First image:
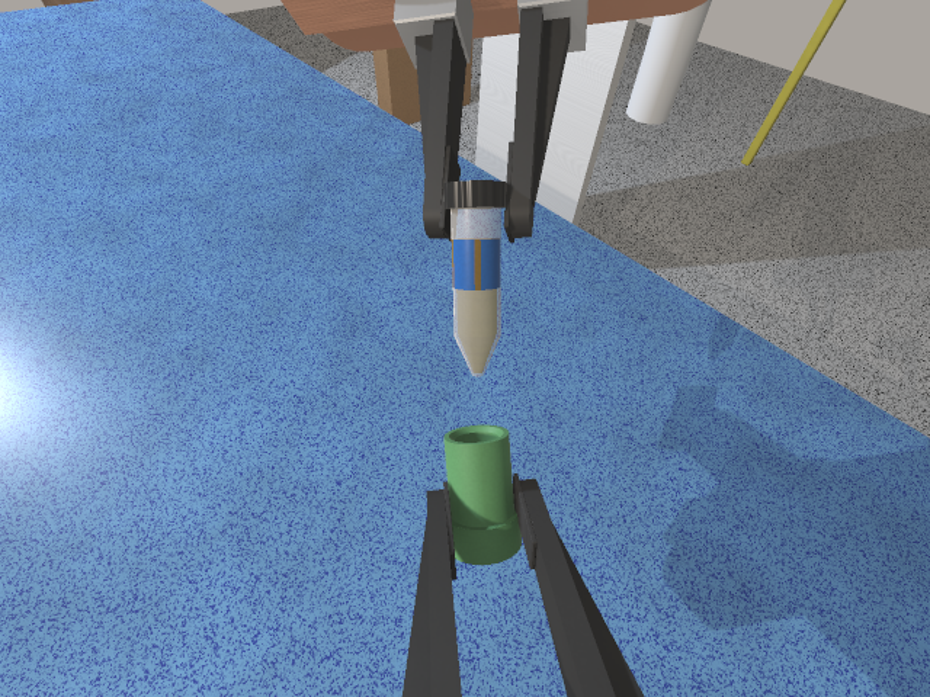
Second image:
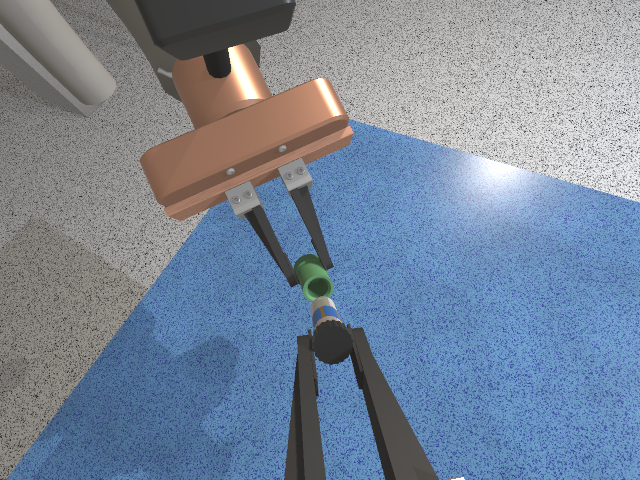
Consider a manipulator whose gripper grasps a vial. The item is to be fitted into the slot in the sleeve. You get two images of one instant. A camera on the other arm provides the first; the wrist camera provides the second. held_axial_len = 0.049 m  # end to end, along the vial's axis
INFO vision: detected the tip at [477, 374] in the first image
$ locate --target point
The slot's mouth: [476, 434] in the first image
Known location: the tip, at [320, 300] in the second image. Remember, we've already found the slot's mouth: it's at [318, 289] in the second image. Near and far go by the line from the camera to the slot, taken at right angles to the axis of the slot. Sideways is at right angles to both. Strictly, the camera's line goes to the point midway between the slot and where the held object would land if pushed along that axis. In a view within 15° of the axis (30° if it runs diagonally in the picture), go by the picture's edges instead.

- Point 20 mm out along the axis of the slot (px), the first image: [470, 364]
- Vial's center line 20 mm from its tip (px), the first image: [476, 302]
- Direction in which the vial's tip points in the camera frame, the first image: [0.02, 0.96, 0.28]
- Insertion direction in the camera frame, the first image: [0.08, 0.99, 0.09]
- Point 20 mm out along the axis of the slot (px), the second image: [325, 306]
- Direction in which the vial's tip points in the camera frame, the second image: [-0.11, -0.13, 0.99]
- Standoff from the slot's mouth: 17 mm
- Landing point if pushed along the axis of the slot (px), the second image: [314, 286]
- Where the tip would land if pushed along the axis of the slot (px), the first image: [482, 436]
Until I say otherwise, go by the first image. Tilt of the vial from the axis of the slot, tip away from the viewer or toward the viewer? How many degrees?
11.0 deg away
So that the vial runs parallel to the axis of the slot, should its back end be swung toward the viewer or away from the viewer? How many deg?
11.0 deg away
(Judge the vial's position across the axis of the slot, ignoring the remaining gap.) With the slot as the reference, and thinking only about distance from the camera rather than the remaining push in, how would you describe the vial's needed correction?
Further from the camera
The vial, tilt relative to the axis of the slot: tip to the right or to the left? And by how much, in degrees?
3.3 deg left
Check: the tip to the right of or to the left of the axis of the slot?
Right
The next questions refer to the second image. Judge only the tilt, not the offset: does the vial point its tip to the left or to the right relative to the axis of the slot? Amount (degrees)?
2.5 deg right
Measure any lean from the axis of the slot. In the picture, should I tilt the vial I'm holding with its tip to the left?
Yes
